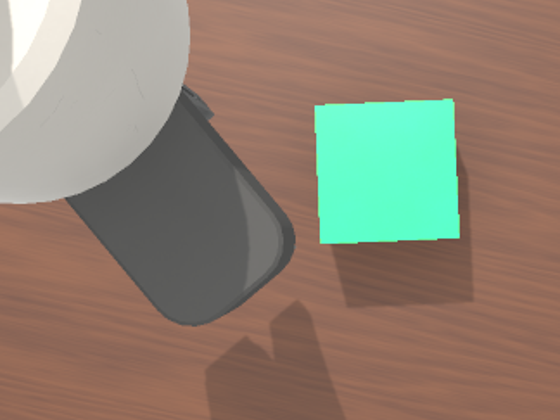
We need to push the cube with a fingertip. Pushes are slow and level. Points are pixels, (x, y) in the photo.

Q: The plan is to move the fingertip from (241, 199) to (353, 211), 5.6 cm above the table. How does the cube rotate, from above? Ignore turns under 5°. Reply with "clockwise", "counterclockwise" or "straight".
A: counterclockwise
